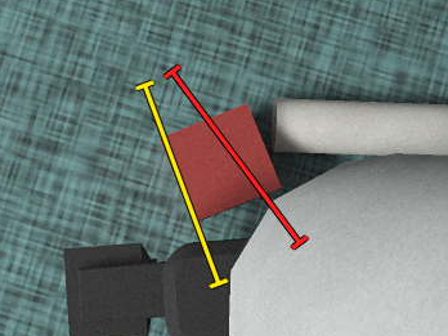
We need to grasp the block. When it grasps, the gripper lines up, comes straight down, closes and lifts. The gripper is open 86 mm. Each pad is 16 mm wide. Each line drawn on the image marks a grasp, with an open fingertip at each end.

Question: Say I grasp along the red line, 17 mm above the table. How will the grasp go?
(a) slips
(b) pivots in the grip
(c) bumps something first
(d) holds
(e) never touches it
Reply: d
